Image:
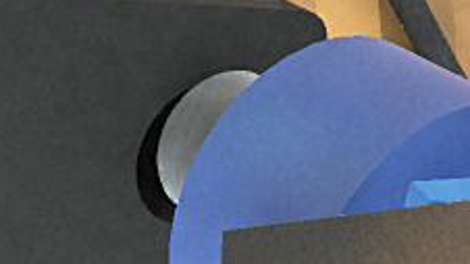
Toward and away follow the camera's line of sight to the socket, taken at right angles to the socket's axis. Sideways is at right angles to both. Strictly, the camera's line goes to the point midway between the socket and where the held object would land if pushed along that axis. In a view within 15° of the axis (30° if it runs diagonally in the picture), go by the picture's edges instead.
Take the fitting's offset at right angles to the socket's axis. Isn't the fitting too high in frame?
Yes
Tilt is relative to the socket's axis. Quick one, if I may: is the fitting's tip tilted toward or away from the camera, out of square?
Toward
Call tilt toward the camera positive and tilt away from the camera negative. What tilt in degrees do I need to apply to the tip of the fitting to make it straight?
-2°
